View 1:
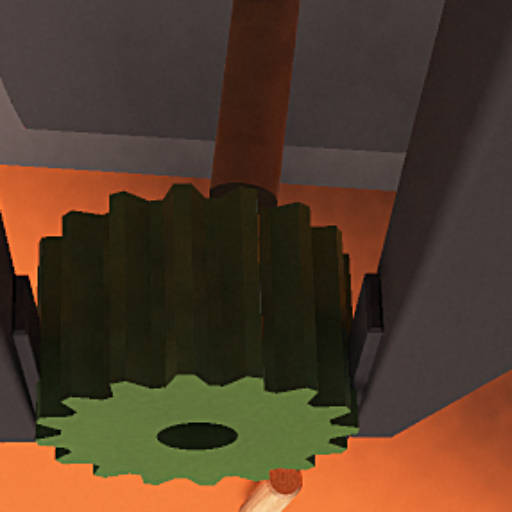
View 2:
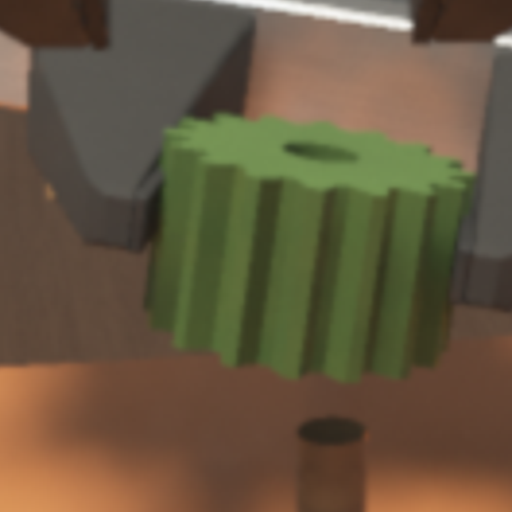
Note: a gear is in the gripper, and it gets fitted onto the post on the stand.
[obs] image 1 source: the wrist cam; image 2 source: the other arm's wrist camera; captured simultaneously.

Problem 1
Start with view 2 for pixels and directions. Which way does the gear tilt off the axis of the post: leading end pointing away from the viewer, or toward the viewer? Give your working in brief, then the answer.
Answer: Leading end at (295,329)
10 mm back along its center line: (308,238)
If it were straight, that would be at (294,239)
The difference has a component of 1.6 px away from the viewer
At about 2.96 px/mm, that's 1.6 / 2.96 = 0.5 mm
Its rear end leans asin(0.5 / 10) = 3° that way, so its leading end points toward the viewer
So: toward

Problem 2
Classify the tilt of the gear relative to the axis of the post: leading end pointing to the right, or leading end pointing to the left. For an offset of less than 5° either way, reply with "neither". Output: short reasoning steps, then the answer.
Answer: Leading end at (295,329)
10 mm back along its center line: (308,238)
If it were straight, that would be at (294,239)
The difference has a component of 13.4 px to the right
At about 9.49 px/mm, that's 13.4 / 9.49 = 1.4 mm
Its rear end leans asin(1.4 / 10) = 8° that way, so its leading end points to the left
So: left

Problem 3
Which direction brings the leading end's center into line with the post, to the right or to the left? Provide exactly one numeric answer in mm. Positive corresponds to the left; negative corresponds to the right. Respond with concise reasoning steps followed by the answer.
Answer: Leading end at (295,329), post at (331,431)
Gap along the axis ≈ 9.8 mm
Pushed straight on, it lands at (296,415)
Its miss has a component of 35.9 px to the left
Scale that way ≈ 9.34 px/mm
Offset = 35.9 / 9.34 = 3.8 mm
So: -3.8

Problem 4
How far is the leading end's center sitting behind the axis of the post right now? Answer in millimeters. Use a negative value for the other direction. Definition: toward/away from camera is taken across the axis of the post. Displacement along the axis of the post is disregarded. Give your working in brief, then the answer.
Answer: View 2: leading end at (295,329), post at (331,431)
View 1: leading end at (193,263), post at (243,198)
Let g be the gap along the axis, d the offset away from view 2's camera, and s the offset to the right in view 2
s ≈ -3.8 mm
In view 2 it looks 10.8 mm out along the axis: 0.92 g + 0.4 d = 10.8
In view 1 it looks 7.2 mm out along the axis: 0.9 g - 0.43 d - 0.05 s = 7.2
Solving: g = 9.9 mm, d = 4.3 mm
So: 4.3

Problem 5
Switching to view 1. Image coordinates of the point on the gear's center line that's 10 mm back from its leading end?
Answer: (195,351)

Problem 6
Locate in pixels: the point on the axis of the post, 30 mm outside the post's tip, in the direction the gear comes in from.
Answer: (212,461)

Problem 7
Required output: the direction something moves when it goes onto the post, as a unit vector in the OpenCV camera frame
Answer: [0.10, -0.97, 0.21]

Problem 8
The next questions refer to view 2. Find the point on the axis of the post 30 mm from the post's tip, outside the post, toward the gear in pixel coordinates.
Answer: (331,156)

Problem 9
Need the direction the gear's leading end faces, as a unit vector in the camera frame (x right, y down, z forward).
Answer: [-0.15, 0.96, 0.23]

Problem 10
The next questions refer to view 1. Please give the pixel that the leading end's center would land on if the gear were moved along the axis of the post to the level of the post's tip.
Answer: (204,177)
